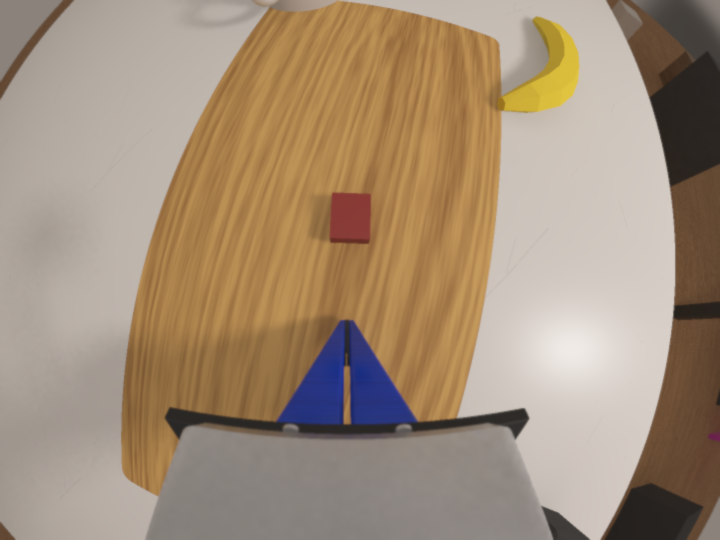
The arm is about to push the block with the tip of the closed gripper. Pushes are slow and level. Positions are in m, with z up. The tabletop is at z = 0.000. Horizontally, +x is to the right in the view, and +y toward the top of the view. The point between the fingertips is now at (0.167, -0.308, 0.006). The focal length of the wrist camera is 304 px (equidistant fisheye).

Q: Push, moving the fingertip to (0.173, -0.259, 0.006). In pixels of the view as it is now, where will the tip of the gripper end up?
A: (359, 230)

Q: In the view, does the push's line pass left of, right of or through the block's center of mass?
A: Right of it

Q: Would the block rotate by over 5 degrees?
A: Yes

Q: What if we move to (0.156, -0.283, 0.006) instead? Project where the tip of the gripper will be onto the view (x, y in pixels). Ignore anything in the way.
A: (326, 275)
